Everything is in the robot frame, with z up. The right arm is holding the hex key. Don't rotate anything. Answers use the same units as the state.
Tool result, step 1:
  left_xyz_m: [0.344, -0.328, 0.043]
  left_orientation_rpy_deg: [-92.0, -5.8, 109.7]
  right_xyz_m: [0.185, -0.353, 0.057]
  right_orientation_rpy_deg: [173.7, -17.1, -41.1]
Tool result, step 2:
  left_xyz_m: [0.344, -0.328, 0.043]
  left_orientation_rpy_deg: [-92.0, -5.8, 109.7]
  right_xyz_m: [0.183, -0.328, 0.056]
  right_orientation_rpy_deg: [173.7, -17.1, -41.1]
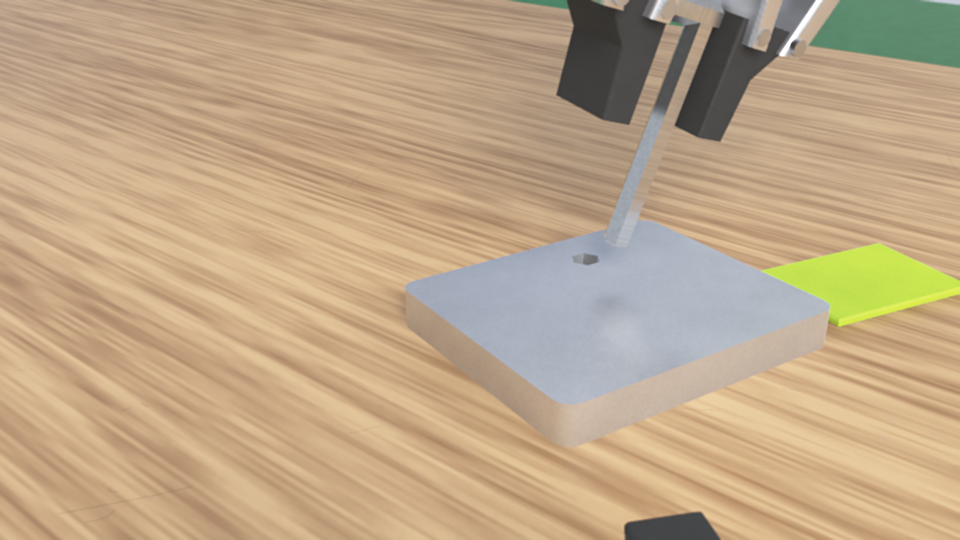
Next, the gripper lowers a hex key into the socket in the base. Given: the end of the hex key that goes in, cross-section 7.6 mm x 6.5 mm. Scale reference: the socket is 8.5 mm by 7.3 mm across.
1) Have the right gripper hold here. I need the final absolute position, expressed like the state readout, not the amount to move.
[0.183, -0.328, 0.056]

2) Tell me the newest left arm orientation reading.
[-92.0, -5.8, 109.7]

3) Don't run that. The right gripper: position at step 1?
[0.185, -0.353, 0.057]

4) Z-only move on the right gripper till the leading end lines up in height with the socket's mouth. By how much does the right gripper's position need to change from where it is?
[0.000, 0.000, -0.010]
